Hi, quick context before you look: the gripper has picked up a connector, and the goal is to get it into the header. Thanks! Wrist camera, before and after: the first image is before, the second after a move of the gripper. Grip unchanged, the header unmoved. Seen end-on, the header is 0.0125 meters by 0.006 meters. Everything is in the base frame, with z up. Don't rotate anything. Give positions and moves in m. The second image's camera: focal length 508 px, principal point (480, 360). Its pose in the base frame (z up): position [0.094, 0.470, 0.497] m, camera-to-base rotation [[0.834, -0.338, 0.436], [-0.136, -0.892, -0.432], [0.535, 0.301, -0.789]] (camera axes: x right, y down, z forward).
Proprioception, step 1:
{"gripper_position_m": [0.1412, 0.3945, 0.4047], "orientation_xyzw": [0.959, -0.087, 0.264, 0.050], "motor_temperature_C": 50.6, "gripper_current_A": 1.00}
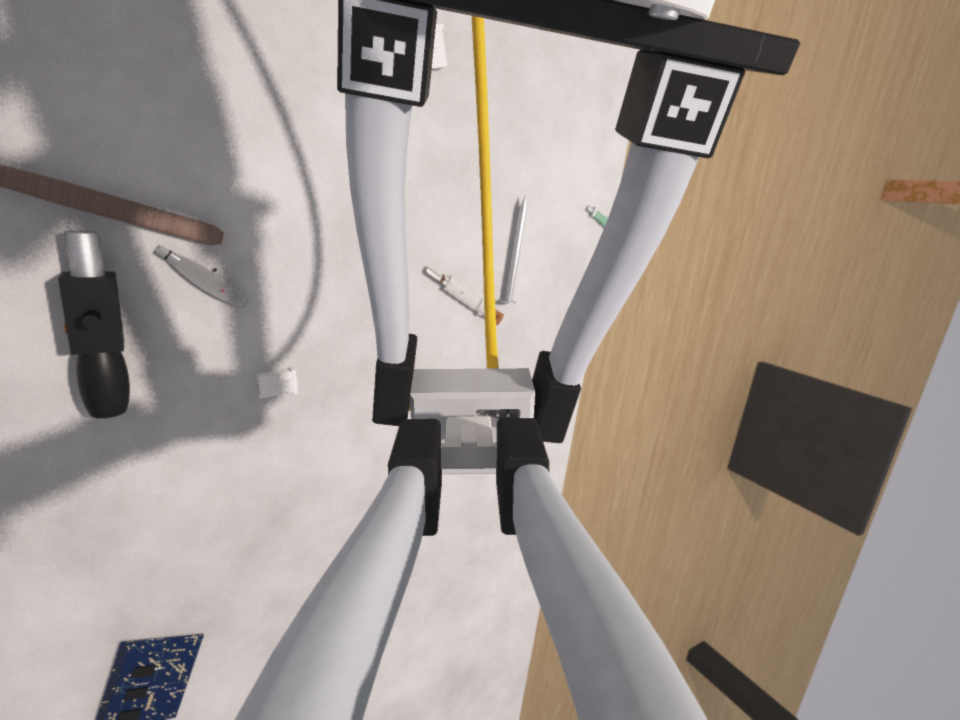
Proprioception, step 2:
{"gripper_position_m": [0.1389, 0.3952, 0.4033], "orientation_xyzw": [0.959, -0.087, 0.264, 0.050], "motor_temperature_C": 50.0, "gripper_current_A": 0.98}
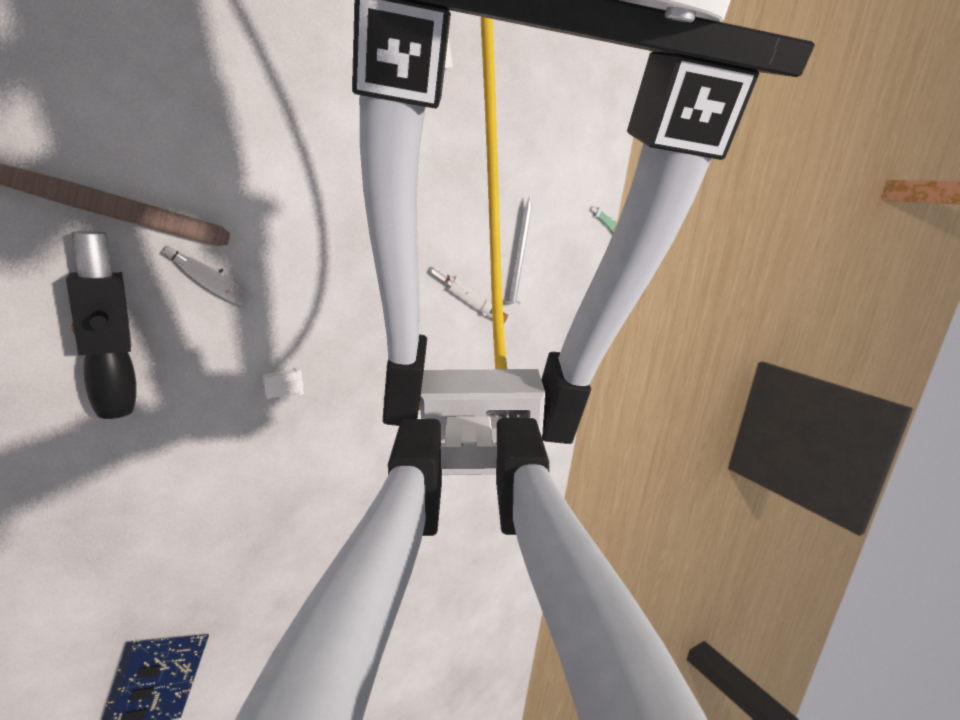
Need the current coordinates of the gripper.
[0.1389, 0.3952, 0.4033]
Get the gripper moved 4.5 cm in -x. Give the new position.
[0.0939, 0.3952, 0.4033]
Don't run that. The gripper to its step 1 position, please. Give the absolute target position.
[0.1412, 0.3945, 0.4047]
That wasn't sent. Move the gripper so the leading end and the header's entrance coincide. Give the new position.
[0.1500, 0.3935, 0.4063]
